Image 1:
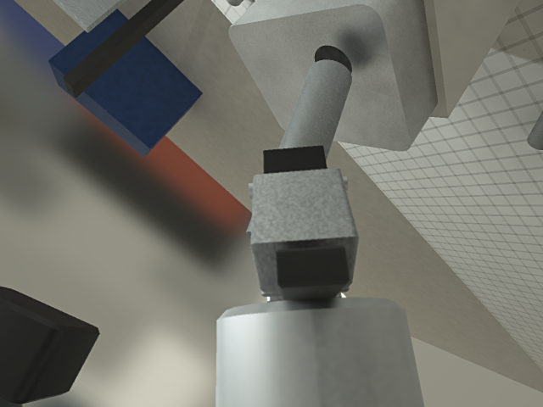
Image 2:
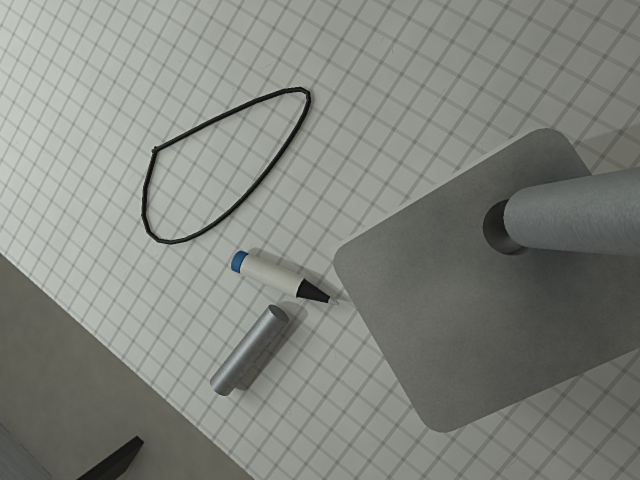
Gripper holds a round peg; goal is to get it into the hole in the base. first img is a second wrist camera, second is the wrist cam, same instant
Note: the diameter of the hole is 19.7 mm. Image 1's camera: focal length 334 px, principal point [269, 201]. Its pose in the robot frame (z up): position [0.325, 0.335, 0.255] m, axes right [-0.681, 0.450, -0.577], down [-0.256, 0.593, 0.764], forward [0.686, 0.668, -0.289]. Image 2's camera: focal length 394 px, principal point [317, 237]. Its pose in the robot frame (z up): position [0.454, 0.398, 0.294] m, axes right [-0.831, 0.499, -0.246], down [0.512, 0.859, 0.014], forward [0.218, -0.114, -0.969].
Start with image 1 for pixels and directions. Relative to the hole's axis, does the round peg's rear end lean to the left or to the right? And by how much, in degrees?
Right, 15°
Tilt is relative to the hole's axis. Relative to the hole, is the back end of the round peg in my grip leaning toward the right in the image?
Yes
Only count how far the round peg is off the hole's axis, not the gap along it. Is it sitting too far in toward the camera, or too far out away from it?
Too far in toward the camera
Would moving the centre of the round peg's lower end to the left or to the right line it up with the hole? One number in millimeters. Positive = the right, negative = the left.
-3
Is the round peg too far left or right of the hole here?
right
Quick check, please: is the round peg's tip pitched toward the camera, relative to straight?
No
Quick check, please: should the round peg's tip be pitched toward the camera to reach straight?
Yes
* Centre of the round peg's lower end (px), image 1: [330, 77]
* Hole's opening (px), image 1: [332, 64]
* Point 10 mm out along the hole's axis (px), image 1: [321, 79]
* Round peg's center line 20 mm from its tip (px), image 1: [317, 113]
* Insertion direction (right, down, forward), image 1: [0.58, -0.76, 0.29]
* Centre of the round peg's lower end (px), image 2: [533, 217]
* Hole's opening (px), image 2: [513, 227]
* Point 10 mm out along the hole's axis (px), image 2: [520, 226]
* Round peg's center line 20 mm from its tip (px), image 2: [577, 215]
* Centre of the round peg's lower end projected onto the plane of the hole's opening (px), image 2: [525, 218]
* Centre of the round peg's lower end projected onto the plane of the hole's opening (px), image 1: [341, 63]
